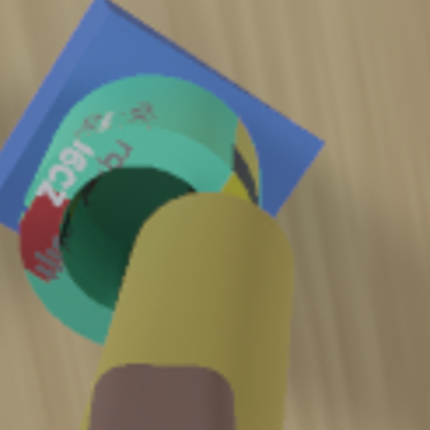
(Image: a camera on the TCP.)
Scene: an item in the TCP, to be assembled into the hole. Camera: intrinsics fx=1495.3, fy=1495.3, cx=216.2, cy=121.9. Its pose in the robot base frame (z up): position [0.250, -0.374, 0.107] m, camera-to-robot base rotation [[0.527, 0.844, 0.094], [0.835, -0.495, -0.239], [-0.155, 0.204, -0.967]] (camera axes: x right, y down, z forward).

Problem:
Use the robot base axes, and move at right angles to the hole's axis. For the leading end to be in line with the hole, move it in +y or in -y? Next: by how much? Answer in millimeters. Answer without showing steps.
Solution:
9.0 mm -y

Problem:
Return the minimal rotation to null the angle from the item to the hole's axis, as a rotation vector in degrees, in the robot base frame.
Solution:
[-5, -3, 1]

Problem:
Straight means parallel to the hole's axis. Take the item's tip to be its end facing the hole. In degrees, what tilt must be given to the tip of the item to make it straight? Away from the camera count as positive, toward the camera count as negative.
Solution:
+5°

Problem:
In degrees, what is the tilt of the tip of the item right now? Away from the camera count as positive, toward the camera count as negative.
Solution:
-5°

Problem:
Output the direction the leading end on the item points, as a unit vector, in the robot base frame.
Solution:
[-0.17, 0.02, -0.98]
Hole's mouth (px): (138, 241)
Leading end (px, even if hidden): (214, 260)
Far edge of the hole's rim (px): (127, 314)
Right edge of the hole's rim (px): (217, 254)
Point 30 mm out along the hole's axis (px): (119, 324)
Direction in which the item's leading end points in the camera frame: [0.08, -0.36, 0.93]
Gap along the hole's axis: 5.0 mm
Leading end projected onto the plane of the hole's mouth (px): (215, 247)
